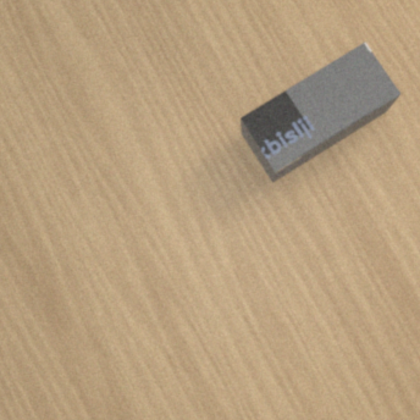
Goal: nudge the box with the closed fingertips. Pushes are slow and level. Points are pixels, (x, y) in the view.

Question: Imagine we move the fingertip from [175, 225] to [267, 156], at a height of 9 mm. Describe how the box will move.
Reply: It slides along with almost no turn.
